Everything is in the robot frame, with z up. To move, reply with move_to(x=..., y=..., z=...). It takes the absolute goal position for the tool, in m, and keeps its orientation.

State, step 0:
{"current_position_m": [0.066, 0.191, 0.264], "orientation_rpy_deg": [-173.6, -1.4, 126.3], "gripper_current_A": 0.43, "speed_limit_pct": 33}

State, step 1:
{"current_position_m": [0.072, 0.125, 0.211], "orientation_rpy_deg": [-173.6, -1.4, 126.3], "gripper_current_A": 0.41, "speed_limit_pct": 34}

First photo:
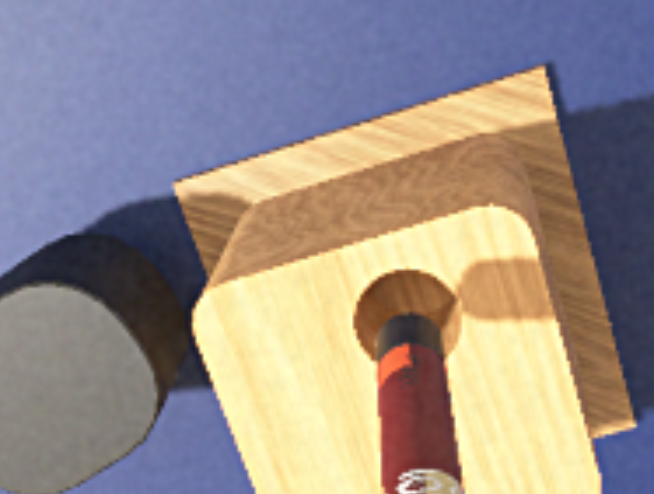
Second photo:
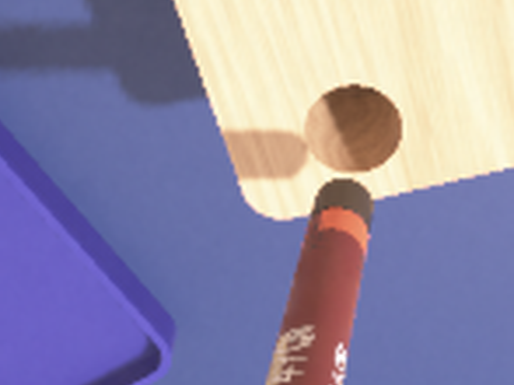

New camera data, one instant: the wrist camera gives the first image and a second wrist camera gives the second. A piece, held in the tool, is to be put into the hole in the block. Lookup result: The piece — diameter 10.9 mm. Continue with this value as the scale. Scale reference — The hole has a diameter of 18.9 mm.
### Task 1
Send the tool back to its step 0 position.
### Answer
move_to(x=0.066, y=0.191, z=0.264)
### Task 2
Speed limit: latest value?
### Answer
34%
